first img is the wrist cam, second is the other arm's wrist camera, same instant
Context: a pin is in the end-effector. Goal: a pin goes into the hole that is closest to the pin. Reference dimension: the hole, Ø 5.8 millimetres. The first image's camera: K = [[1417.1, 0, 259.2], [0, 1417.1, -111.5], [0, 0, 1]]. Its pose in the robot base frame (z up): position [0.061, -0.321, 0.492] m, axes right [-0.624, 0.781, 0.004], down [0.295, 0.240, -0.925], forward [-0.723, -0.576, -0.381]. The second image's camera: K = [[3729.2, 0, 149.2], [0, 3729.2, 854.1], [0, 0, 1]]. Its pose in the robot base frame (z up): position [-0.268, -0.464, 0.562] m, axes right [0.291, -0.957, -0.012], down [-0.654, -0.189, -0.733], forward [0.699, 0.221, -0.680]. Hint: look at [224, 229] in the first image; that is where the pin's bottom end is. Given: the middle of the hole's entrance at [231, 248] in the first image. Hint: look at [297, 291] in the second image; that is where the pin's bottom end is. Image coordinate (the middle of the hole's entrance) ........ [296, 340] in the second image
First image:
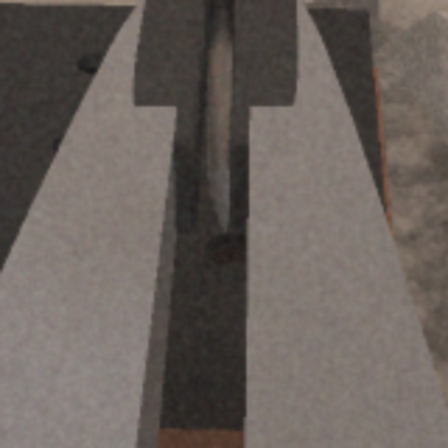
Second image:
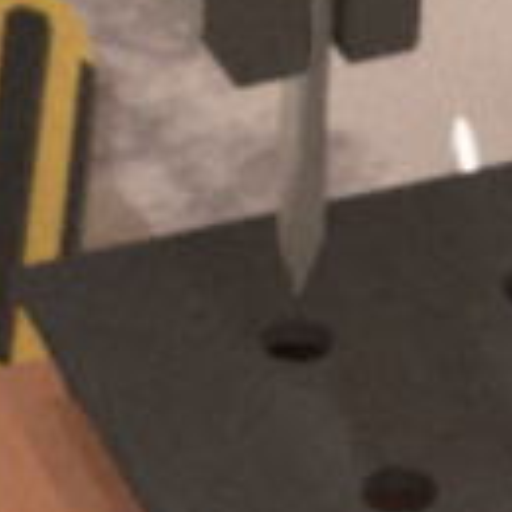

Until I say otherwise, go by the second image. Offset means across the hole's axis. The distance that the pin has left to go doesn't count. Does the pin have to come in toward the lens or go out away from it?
in
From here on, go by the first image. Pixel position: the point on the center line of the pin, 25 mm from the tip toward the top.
[222, 20]
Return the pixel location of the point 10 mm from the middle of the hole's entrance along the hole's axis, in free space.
[230, 171]
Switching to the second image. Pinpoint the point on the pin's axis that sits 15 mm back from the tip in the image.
[304, 125]
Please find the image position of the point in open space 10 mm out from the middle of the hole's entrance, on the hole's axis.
[298, 230]
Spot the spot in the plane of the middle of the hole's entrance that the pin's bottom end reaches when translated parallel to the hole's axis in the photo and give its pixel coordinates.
[297, 329]
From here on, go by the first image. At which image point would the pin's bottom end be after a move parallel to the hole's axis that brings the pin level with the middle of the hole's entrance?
[224, 256]
